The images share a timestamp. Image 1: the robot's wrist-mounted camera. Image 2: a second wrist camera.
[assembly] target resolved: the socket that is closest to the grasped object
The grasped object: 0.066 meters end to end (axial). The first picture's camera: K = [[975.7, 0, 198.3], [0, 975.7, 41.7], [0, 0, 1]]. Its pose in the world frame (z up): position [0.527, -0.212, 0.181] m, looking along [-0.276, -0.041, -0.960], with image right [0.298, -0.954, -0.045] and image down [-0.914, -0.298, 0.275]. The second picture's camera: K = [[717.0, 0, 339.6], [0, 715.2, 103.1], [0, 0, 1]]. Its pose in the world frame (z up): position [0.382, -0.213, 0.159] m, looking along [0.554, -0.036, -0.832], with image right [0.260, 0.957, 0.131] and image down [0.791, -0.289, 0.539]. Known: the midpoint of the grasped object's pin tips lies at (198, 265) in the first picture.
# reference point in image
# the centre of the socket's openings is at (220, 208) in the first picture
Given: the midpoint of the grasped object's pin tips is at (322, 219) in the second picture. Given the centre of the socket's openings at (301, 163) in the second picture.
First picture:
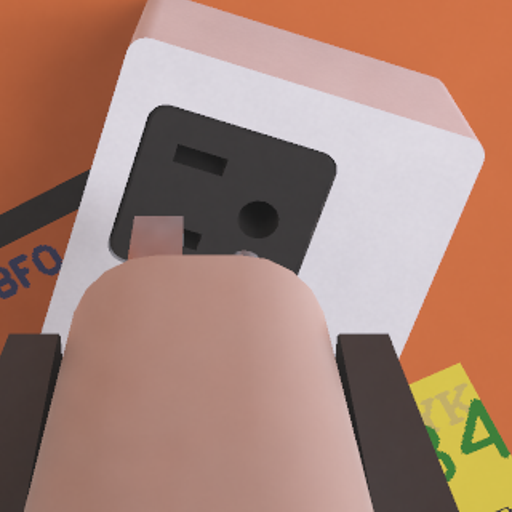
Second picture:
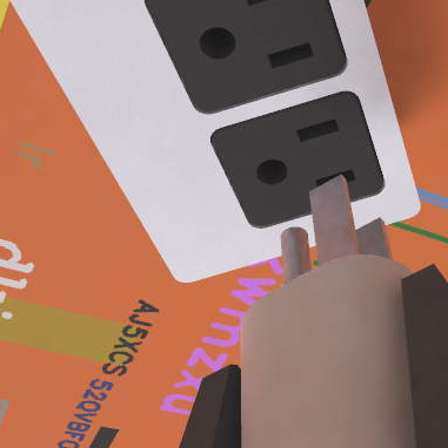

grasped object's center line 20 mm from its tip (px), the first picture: (198, 347)
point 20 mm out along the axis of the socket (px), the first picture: (216, 276)
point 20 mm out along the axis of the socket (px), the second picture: (311, 235)
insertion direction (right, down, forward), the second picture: [-0.13, -0.54, 0.83]
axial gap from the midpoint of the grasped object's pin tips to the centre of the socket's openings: 17.5 mm
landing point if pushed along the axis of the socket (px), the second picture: (312, 157)
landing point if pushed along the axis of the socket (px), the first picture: (204, 207)

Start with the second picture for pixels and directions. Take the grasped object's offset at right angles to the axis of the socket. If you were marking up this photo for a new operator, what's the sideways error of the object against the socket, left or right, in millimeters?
Right, 2.2 mm

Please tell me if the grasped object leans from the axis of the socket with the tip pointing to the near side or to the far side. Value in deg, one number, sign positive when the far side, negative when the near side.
-4

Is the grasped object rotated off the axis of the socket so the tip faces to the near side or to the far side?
near side

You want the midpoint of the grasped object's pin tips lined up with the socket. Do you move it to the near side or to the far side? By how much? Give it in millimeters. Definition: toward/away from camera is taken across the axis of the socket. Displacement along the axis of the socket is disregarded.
far side, 1.0 mm

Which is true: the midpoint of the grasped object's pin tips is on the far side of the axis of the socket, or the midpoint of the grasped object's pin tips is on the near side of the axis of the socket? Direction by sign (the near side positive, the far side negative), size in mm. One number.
1.0

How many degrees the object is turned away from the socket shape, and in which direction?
17° counterclockwise

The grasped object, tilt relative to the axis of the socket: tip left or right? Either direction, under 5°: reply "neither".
neither

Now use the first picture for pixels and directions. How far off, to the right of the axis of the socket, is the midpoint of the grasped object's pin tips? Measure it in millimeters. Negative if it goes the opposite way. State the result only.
-2.4

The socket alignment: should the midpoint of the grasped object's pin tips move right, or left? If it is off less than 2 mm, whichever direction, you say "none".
right

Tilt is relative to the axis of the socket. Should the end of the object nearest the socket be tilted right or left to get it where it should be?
right

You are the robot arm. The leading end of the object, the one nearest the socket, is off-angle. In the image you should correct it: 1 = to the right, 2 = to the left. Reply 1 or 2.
1
